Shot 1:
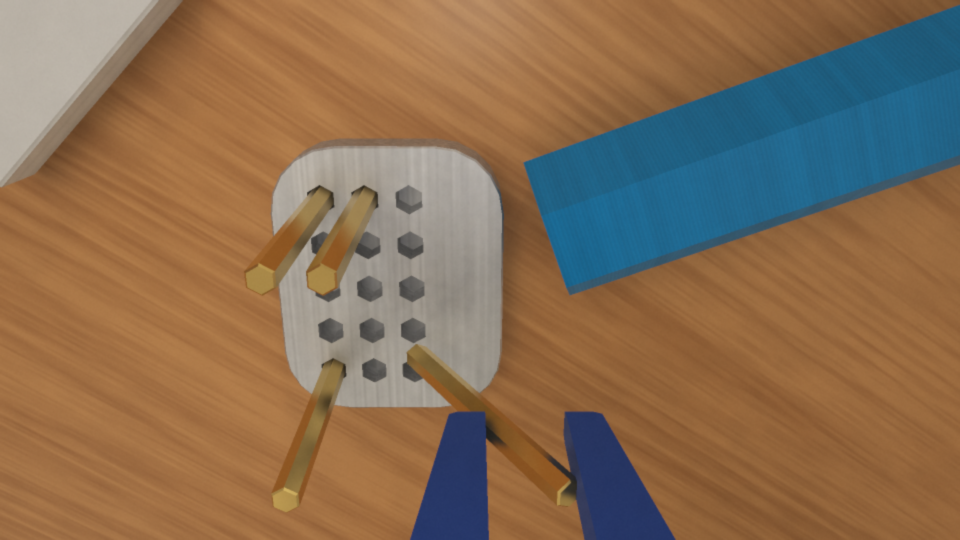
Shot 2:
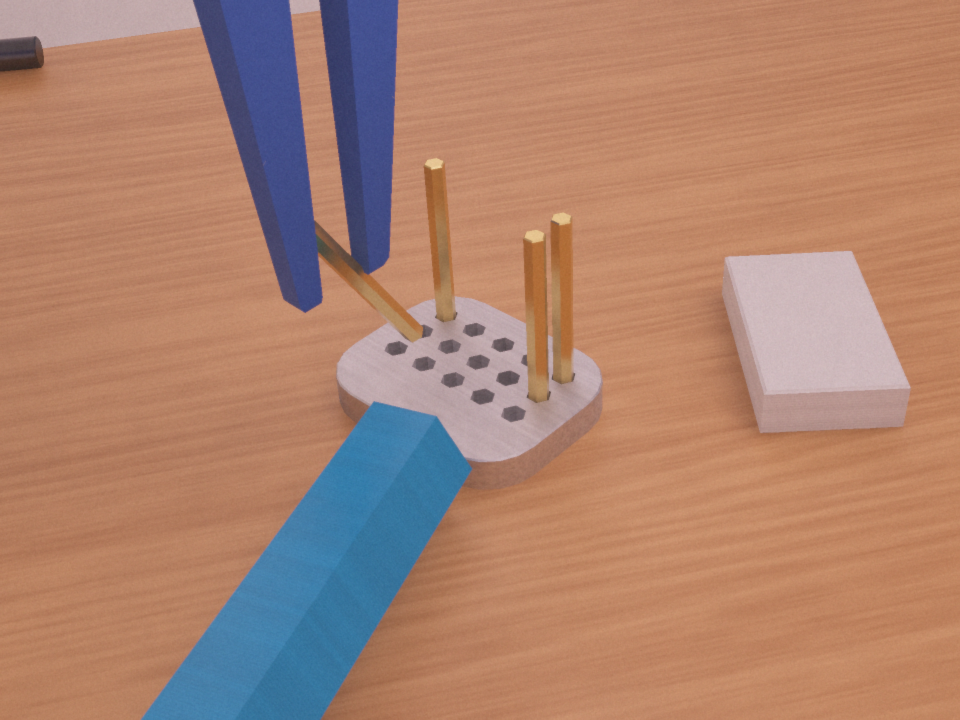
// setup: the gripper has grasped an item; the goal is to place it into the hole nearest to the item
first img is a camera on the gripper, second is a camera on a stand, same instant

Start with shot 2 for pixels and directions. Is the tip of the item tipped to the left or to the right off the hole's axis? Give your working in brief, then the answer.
Tip at [414, 333]
30 mm back along its center line: [343, 264]
If it were straight, that would be at [402, 211]
The difference has a component of 63.5 px to the left
At about 5.16 px/mm, that's 63.5 / 5.16 = 12.3 mm
Its rear end leans asin(12.3 / 30) = 24° that way, so its tip points to the right
Answer: right
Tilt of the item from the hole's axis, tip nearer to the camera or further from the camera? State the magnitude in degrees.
further, 21°
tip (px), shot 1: [415, 354]
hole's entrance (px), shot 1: [413, 330]
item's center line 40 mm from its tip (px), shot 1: [550, 476]
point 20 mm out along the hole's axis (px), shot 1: [403, 383]
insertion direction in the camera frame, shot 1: [-0.01, -0.35, 0.93]
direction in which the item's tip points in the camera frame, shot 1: [-0.53, -0.33, 0.78]
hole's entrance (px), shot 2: [424, 363]
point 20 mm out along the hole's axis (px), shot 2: [416, 287]
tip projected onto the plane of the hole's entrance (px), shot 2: [418, 365]
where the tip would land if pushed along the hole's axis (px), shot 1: [419, 333]
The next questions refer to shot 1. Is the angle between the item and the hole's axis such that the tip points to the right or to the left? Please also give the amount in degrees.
left, 31°
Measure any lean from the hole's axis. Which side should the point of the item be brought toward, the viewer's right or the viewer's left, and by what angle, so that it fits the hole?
The viewer's right, 31°
